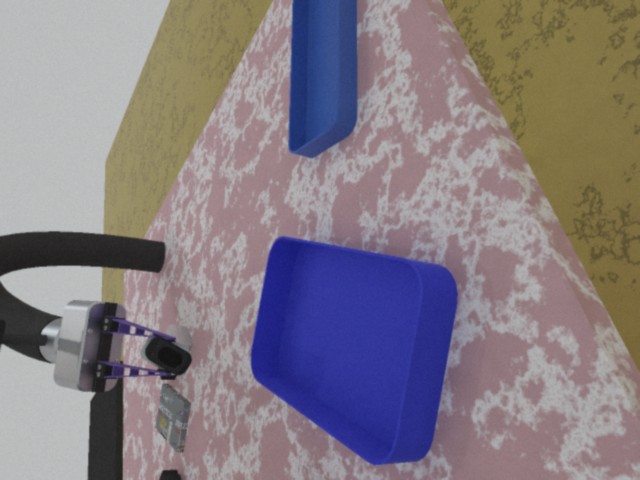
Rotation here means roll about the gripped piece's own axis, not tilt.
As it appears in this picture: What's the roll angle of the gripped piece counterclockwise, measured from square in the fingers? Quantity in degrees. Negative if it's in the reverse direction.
-25.6
